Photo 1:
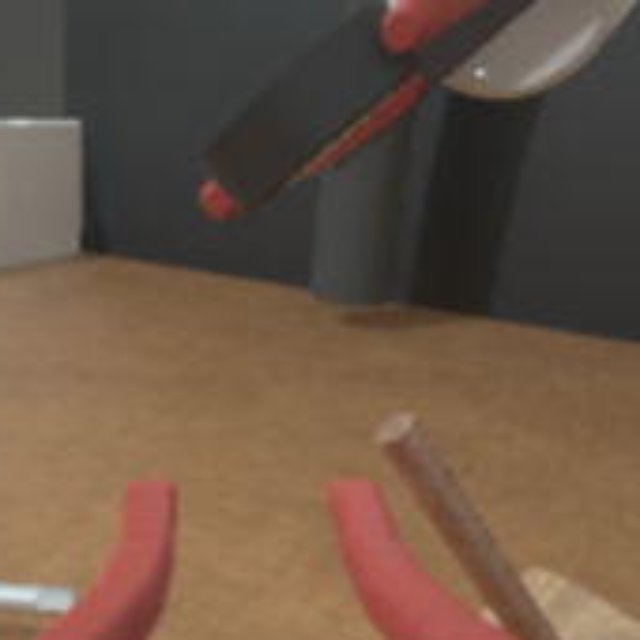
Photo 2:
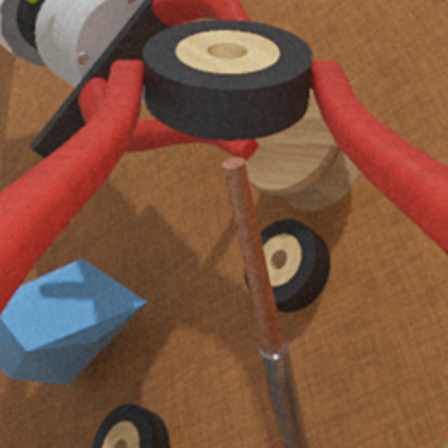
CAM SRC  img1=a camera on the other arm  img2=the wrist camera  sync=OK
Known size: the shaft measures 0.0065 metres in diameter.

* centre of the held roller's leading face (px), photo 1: (334, 144)
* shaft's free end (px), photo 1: (394, 427)
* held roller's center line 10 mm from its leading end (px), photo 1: (293, 94)
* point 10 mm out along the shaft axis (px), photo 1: (358, 374)
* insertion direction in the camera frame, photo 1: [0.57, 0.74, 0.35]
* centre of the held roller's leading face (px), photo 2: (226, 99)
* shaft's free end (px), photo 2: (233, 162)
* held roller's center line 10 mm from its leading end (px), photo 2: (227, 58)
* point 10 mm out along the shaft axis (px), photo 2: (226, 130)
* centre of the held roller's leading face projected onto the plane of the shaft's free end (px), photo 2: (253, 225)
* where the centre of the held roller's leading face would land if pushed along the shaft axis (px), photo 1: (433, 304)
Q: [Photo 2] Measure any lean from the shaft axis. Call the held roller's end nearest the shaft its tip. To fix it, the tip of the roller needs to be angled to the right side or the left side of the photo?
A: It needs to be angled to the right side.
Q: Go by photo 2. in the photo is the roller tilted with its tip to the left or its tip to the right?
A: left
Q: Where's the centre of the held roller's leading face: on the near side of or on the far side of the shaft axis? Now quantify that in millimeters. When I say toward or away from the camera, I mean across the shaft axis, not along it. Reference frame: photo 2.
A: near side, 36 mm
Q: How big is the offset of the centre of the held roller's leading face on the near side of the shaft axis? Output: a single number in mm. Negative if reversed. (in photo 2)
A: 36
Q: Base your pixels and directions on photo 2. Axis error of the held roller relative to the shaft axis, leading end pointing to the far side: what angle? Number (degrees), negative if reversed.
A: 9
